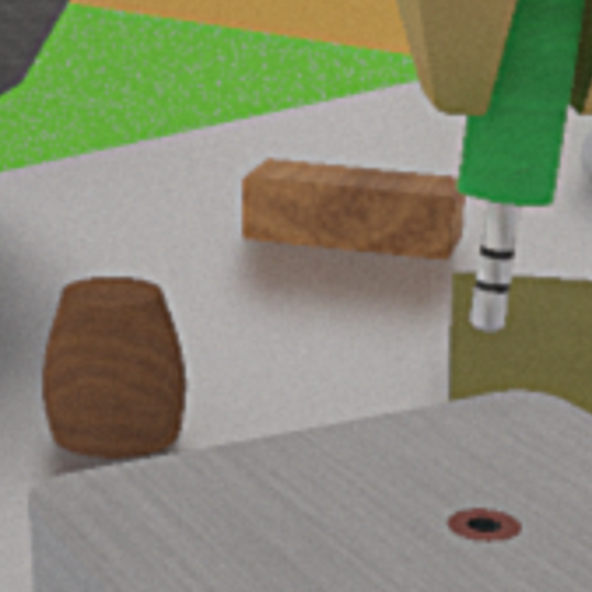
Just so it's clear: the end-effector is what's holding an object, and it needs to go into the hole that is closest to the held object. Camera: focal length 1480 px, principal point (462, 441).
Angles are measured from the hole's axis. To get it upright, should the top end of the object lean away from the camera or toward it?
toward
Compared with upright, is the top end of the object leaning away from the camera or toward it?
away
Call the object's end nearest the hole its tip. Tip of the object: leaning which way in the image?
Left
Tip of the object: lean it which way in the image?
Right
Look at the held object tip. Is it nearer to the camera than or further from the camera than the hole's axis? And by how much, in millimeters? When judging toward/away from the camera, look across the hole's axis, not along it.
5.8 mm further
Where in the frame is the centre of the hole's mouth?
(484, 525)
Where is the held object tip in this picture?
(486, 327)
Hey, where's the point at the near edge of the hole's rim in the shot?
(483, 533)
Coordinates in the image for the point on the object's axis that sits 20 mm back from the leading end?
(513, 135)
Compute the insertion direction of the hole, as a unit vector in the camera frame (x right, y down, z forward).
[-0.07, 0.92, 0.39]
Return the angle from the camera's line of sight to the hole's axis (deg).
64.0
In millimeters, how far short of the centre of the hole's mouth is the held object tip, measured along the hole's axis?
20.0 mm
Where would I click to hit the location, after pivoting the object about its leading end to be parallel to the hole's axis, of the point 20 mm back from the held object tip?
(501, 135)
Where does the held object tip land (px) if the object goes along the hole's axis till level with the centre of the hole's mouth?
(473, 500)
